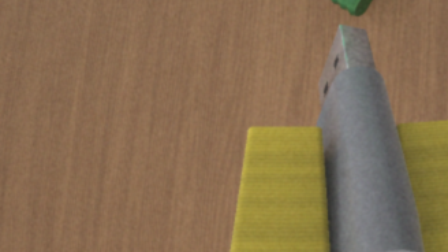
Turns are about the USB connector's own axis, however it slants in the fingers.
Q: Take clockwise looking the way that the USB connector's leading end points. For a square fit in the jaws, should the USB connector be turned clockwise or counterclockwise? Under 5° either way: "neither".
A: counterclockwise
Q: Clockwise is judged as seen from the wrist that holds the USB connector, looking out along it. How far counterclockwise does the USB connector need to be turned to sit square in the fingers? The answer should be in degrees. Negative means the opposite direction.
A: +14
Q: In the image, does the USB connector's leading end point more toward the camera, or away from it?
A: away
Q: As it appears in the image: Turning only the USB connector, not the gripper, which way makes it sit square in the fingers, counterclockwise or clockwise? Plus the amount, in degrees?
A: counterclockwise, 14°
